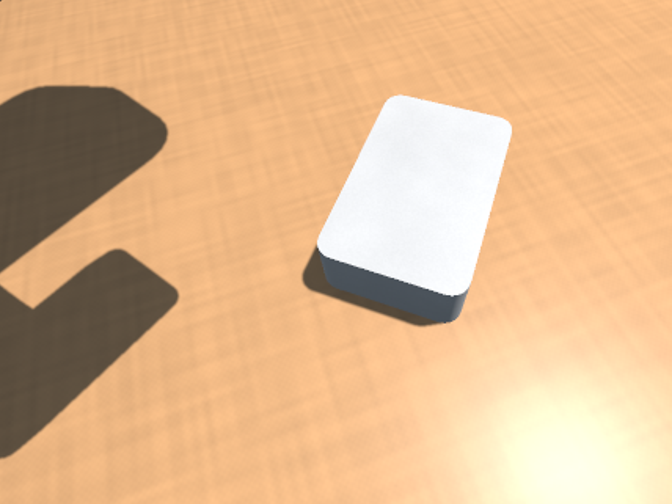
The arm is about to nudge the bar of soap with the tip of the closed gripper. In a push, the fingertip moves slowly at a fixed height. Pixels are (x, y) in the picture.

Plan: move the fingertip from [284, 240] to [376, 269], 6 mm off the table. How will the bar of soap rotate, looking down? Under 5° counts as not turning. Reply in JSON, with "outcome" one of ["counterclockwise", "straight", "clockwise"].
{"outcome": "counterclockwise"}
